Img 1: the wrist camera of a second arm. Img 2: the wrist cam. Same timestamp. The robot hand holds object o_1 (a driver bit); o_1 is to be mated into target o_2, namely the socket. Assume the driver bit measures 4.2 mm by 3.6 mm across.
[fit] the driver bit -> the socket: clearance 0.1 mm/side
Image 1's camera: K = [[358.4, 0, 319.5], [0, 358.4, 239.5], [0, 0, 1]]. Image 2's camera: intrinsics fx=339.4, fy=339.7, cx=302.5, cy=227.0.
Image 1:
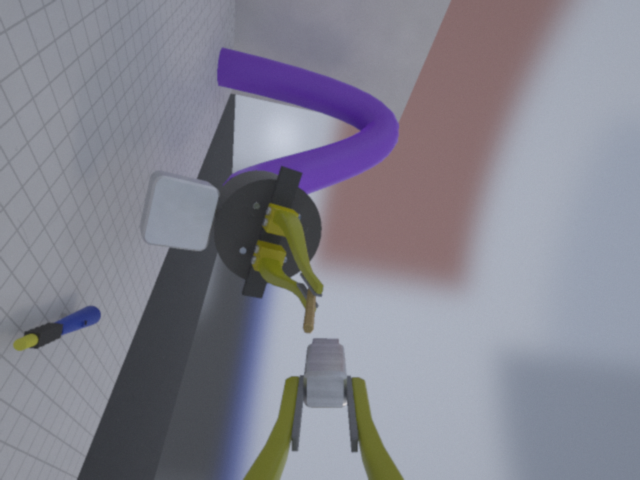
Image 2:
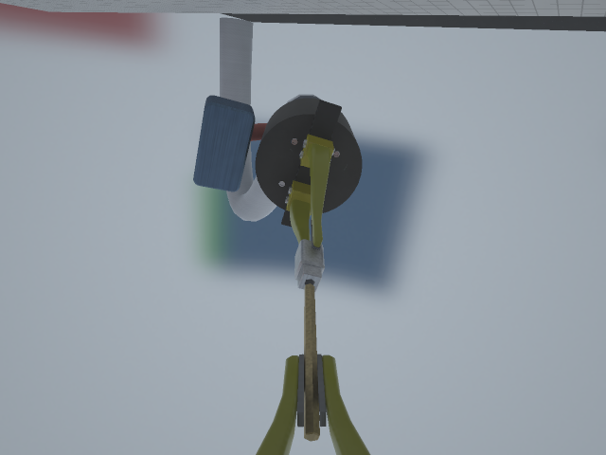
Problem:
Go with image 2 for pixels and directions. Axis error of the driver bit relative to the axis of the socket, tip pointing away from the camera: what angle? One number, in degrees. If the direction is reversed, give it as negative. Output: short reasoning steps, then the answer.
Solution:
Tip at (309, 287)
50 mm back along its center line: (311, 416)
If it were straight, that would be at (312, 417)
The difference has a component of 0.8 px toward the camera
At about 2.16 px/mm, that's 0.8 / 2.16 = 0.4 mm
Its back end leans asin(0.4 / 50) = 0° that way
Answer: 0
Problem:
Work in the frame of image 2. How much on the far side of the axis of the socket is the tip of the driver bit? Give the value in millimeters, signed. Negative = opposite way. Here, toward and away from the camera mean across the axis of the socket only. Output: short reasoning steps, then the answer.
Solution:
Image 2: tip at (309, 287), socket at (309, 283)
Image 1: tip at (308, 329), socket at (325, 349)
Let g be the gap along the axis, d the offset away from image 2's camera, and s the offset to the right in image 2
s ≈ -0.2 mm
In image 2 it looks 1.6 mm out along the axis: 0.65 g + 0.76 d = 1.6
In image 1 it looks -6.5 mm across the axis (right is positive): 0.95 d - 0.32 s = -6.5
Solving: g = 10.5 mm, d = -6.9 mm
Answer: -6.9
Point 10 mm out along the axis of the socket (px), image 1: (325, 335)
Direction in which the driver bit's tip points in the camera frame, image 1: [-0.01, 0.20, -0.98]
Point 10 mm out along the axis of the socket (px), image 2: (310, 299)
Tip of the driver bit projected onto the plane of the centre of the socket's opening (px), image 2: (309, 270)
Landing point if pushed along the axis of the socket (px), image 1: (306, 342)
